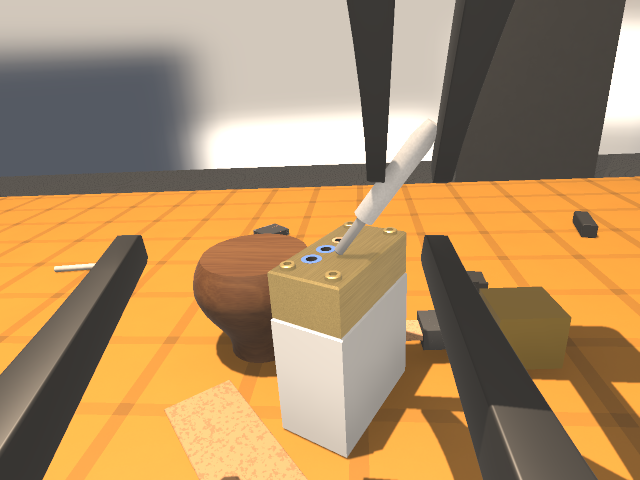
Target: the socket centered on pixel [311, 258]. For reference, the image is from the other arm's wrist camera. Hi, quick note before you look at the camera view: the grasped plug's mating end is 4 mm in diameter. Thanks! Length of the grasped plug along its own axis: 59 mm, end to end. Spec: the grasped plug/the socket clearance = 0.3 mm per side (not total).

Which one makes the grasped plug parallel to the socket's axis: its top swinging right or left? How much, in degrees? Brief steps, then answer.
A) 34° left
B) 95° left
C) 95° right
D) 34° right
Lower end at [337, 252]
50 mm back along its center line: [416, 146]
If it were straight, that would be at [332, 120]
The difference has a component of 81.5 px right
At about 2.92 px/mm, that's 81.5 / 2.92 = 27.9 mm
Its top leans asin(27.9 / 50) = 34° that way, so its lower end points left
Answer: A
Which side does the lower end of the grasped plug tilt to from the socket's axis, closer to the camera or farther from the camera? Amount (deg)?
farther, 11°
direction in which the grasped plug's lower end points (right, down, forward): [-0.51, 0.73, 0.45]
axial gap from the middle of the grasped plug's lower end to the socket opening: 1.9 mm
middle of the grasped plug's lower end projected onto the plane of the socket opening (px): [338, 256]
